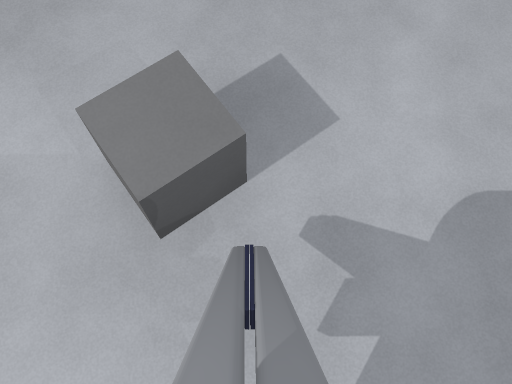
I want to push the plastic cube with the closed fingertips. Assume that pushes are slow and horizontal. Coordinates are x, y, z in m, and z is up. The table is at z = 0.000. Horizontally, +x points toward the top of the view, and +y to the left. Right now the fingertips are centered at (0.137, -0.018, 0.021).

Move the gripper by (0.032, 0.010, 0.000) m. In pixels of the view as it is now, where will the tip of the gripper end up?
(212, 141)

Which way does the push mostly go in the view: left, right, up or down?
up

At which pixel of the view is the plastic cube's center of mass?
(169, 148)

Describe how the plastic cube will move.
It slides, and turns counterclockwise by about 20° (seen from above).
